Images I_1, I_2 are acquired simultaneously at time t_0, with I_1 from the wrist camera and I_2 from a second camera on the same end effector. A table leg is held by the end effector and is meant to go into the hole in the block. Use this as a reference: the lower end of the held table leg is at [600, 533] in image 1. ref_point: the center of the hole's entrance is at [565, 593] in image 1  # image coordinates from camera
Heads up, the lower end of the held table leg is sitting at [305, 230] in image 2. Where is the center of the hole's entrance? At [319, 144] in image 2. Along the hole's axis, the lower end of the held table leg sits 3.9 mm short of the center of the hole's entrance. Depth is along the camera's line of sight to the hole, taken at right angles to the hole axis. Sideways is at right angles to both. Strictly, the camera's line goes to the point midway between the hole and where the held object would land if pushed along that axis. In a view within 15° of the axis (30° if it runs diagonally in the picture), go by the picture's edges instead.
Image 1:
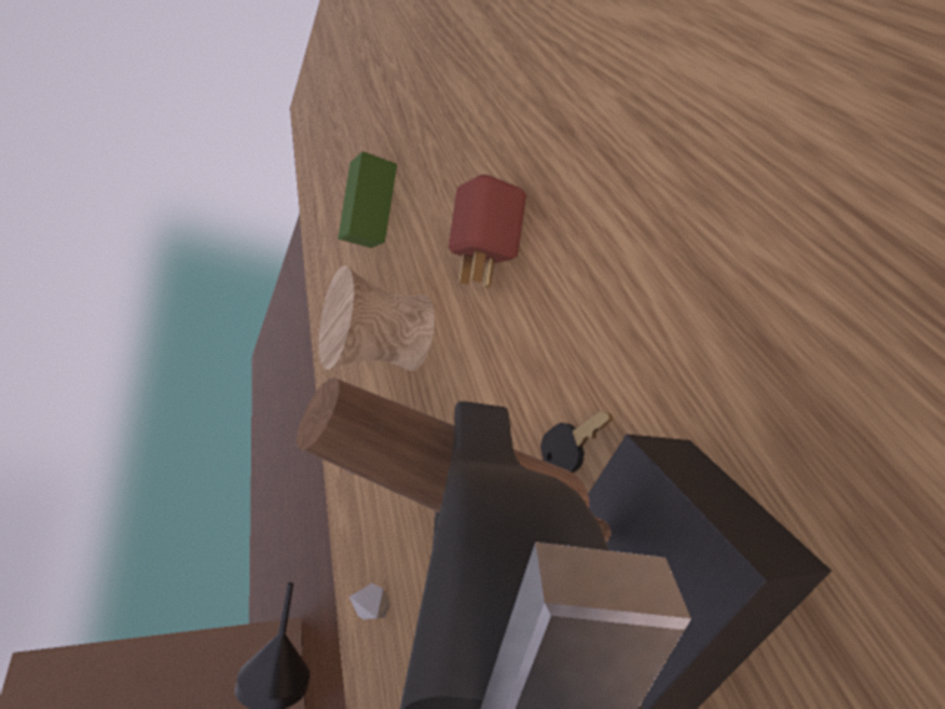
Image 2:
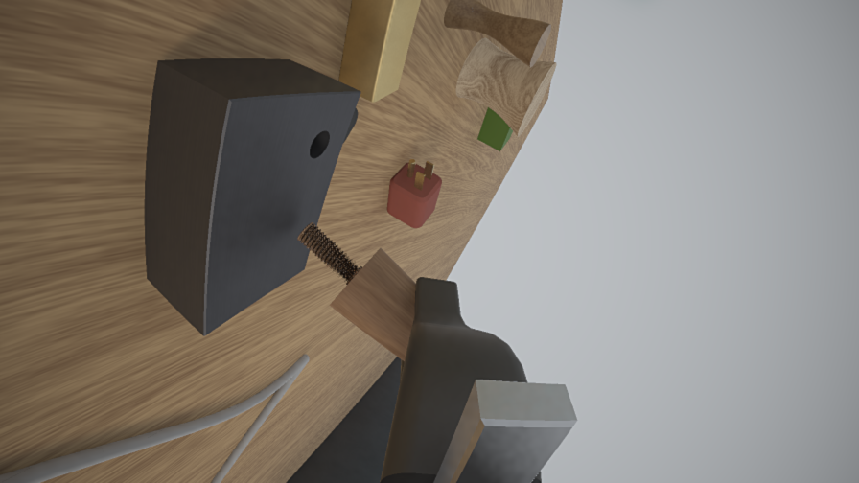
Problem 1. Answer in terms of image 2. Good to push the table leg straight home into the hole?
No. Tilt the table leg's tail end 11° toward the top of the picture and 15° toward the viewer, pivoting on its tip. Shift the table leg 25.0 mm toward the top of the picture and 14.7 mm toward the viewer. Then push it straight in.
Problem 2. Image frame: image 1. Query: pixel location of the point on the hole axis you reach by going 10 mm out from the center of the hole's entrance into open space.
[542, 596]
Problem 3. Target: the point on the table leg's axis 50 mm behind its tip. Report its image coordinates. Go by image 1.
[481, 482]
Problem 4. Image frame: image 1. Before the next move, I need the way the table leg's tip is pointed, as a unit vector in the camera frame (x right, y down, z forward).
[0.73, 0.44, 0.52]
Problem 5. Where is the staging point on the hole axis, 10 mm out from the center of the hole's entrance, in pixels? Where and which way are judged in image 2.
[345, 159]
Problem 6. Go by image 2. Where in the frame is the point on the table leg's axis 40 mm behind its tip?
[395, 312]
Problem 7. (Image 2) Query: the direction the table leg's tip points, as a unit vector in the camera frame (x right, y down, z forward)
[-0.74, -0.67, -0.08]
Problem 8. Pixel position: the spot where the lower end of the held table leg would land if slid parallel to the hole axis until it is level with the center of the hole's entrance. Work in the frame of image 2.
[296, 224]
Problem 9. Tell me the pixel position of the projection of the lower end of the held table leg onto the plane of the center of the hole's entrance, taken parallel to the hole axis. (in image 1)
[609, 532]
